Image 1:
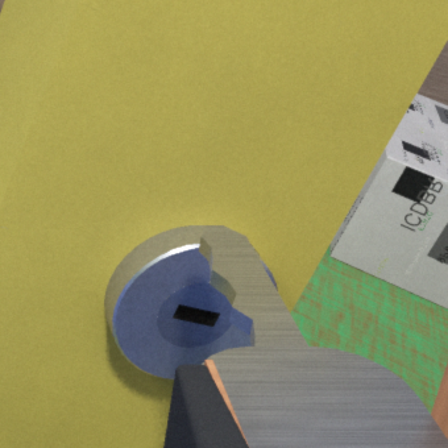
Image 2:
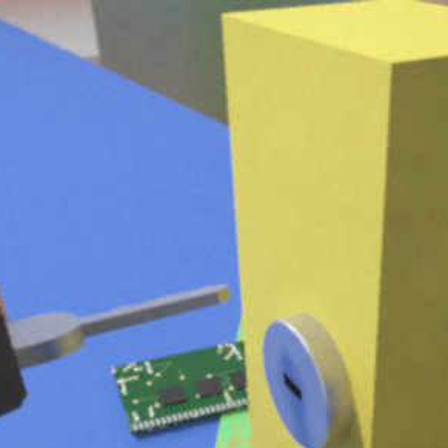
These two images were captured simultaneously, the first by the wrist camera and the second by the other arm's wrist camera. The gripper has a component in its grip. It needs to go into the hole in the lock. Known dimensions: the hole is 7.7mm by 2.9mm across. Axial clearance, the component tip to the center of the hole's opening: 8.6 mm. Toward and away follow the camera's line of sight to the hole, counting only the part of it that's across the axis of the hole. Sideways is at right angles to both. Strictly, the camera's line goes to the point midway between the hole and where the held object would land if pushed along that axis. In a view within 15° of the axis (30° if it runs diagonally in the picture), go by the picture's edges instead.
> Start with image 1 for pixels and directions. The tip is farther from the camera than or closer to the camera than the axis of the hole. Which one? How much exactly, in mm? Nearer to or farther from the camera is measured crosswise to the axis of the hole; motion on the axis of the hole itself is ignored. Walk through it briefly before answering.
Image 1: tip at (213, 232), hole at (196, 315)
Image 2: tip at (227, 291), hole at (292, 387)
Let g be the gap along the axis, d the offset away from image 1's camera, and s the offset to the right in image 1
s ≈ 8.8 mm
In image 1 it looks -9.5 mm out along the axis: 0.67 g + 0.75 d - 0.03 s = -9.5
In image 2 it looks 6.0 mm out along the axis: 0.93 g - 0.07 d - 0.37 s = 6.0
Solving: g = 8.5 mm, d = -19.9 mm
So: Closer, 19.9 mm

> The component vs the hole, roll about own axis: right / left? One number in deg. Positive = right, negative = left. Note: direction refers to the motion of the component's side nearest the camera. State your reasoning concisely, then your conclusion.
Across its tip, its midline runs from (206, 232) to (221, 232)
Matched to the hole, that would run from (207, 230) to (220, 234)
So it's rolled about 17° left
So: -17

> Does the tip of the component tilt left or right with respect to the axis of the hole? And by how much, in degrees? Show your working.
Tip at (213, 232)
30 mm back along its center line: (284, 368)
If it were straight, that would be at (301, 367)
The difference has a component of 15.7 px left
At about 8.68 px/mm, that's 15.7 / 8.68 = 1.8 mm
Its back end leans asin(1.8 / 30) = 3° that way, so its tip points right
So: Right, 3°

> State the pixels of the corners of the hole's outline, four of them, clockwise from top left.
(178, 304), (220, 313), (213, 326), (171, 317)

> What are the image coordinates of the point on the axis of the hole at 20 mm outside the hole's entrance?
(241, 399)

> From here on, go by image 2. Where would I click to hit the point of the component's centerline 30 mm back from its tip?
(68, 330)

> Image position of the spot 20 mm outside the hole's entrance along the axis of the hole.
(200, 417)

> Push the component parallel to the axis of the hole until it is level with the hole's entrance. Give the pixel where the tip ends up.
(267, 280)

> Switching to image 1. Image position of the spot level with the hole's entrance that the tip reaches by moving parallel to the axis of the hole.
(194, 202)
